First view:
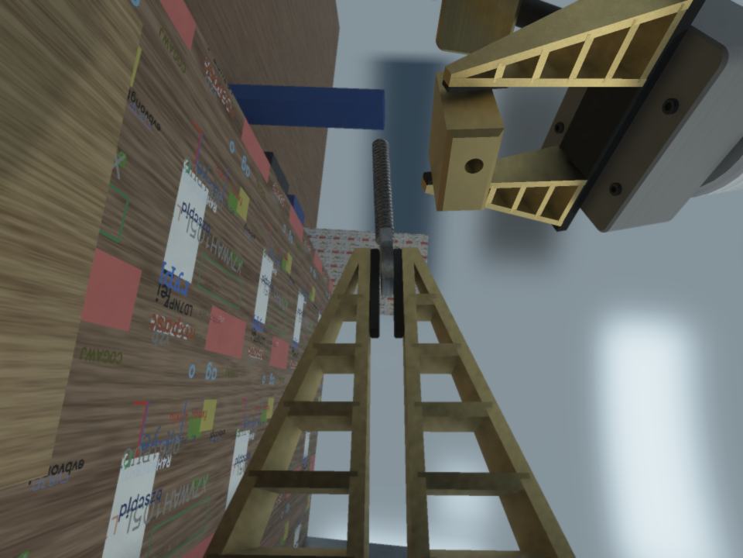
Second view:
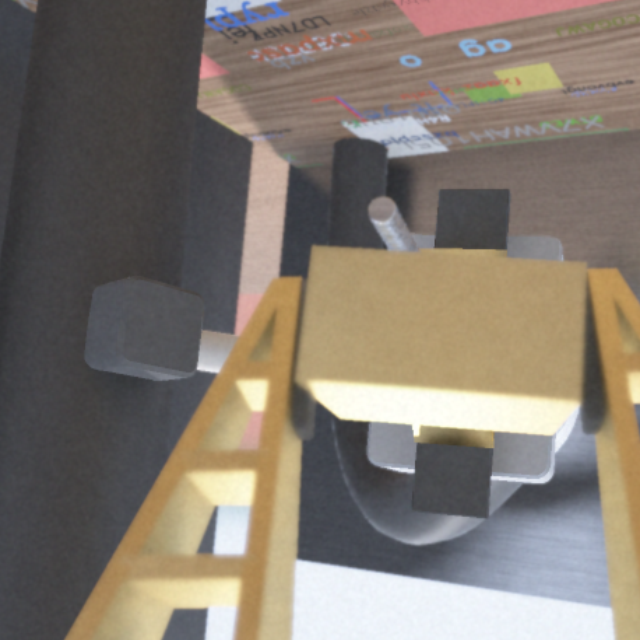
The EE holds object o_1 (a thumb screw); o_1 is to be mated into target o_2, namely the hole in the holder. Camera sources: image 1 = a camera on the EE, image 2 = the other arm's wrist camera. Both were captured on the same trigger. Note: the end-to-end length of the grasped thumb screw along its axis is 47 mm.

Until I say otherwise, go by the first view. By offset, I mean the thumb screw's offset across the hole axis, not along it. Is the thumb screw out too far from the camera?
No
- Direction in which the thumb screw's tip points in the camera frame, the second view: [-0.20, -0.25, -0.95]
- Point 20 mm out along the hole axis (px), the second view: [429, 400]
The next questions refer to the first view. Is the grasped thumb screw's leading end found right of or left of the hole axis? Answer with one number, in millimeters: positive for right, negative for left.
-26.5
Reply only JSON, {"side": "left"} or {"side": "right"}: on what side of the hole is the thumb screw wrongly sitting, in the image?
{"side": "left"}
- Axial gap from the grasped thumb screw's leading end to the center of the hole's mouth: 0.7 mm
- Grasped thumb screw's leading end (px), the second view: [381, 209]
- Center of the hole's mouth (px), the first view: [474, 166]
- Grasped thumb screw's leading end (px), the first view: [380, 144]
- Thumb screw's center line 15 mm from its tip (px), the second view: [400, 242]
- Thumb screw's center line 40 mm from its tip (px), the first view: [385, 262]
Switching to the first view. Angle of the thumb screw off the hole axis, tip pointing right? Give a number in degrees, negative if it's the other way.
1
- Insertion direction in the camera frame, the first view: [-0.01, -0.80, 0.59]
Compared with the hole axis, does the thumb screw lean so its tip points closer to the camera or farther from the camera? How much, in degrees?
Closer, 7 degrees
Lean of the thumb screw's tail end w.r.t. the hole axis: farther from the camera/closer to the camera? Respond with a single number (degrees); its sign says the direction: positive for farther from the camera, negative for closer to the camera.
7
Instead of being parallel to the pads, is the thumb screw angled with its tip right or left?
Left
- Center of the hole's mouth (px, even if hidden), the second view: [422, 381]
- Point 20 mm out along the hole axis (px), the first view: [484, 212]
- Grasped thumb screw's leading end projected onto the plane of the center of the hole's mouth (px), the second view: [380, 207]
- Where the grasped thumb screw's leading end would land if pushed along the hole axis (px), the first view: [380, 142]
